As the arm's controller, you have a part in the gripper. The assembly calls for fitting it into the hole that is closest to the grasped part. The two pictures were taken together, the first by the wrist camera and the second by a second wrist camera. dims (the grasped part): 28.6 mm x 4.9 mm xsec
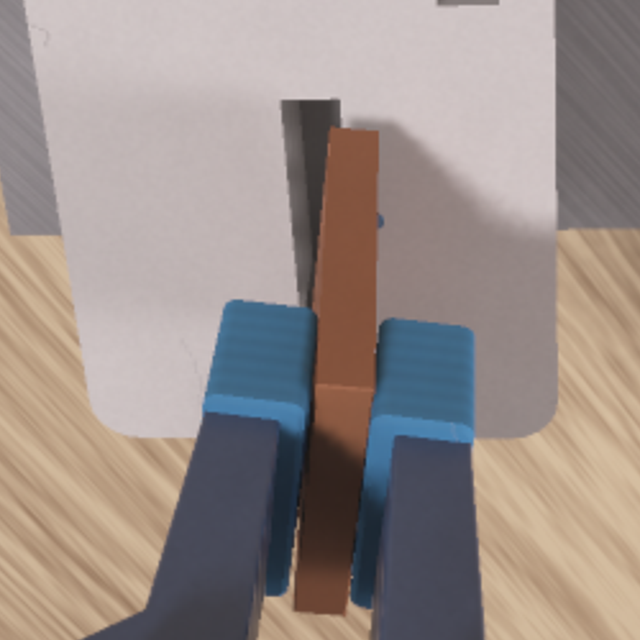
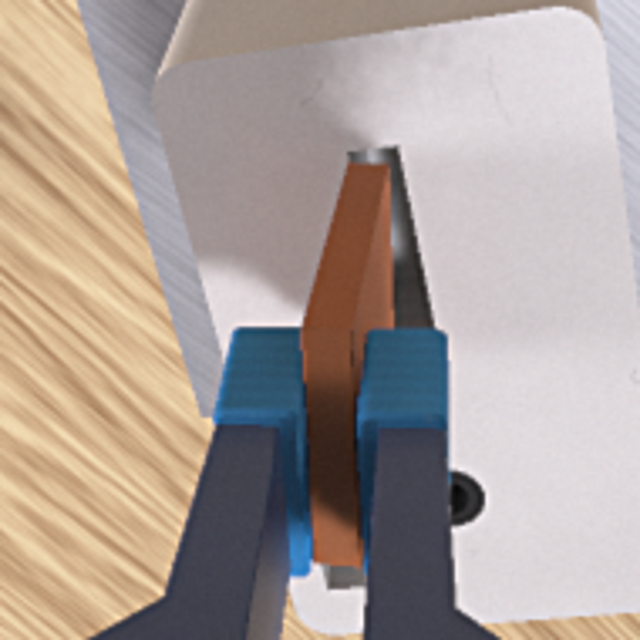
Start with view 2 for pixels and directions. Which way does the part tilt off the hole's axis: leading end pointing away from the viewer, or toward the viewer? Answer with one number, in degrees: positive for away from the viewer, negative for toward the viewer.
4
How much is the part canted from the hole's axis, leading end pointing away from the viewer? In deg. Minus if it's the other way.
4
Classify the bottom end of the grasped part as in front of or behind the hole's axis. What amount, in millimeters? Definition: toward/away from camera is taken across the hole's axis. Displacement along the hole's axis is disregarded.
behind, 1 mm
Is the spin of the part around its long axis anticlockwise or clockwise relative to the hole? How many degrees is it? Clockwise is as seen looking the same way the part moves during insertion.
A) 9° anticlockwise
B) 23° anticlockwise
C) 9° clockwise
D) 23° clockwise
C
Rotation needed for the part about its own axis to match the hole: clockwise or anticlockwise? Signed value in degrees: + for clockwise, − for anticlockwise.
-9
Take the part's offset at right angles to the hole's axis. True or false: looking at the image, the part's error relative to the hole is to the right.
False
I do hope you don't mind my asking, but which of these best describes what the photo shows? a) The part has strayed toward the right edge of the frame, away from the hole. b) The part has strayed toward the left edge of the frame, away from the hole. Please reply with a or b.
b
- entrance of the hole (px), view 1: [319, 220]
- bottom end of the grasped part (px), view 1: [342, 237]
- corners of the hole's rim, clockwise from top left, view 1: [280, 100], [339, 99], [356, 333], [301, 333]
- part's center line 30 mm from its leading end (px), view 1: [334, 445]
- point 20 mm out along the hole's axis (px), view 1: [303, 334]
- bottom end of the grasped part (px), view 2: [372, 267]
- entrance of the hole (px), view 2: [394, 252]
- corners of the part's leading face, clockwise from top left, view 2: [348, 161], [389, 162], [394, 368], [355, 366]
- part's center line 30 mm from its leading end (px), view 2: [341, 409]
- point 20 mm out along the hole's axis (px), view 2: [387, 351]
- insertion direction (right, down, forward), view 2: [0.10, -0.47, 0.88]
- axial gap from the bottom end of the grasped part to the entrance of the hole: 3 mm
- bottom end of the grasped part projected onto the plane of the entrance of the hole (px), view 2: [373, 253]
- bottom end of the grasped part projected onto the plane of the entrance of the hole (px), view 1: [344, 221]
